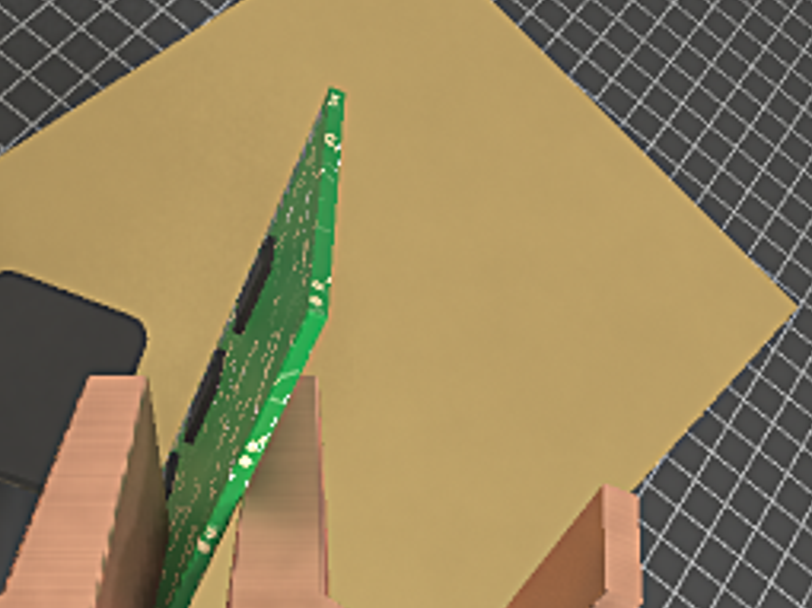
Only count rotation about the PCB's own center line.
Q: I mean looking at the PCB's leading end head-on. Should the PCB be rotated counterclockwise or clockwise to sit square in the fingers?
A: clockwise
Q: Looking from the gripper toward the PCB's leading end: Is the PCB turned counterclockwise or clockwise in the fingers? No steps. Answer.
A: clockwise
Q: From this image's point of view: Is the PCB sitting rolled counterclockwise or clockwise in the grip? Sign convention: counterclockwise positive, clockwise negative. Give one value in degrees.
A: -24
